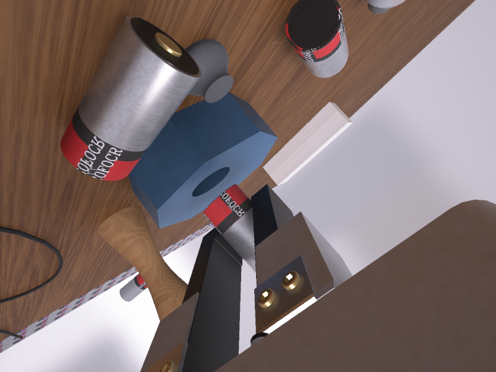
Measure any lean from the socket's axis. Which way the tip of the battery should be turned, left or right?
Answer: It should be turned to the right.
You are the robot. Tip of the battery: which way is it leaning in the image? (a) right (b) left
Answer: b
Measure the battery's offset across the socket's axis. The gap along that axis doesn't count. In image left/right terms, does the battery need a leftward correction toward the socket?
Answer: No
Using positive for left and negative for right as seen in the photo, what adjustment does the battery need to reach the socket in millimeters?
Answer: -2 mm
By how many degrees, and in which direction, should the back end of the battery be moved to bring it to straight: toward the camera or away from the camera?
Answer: 6°, toward the camera
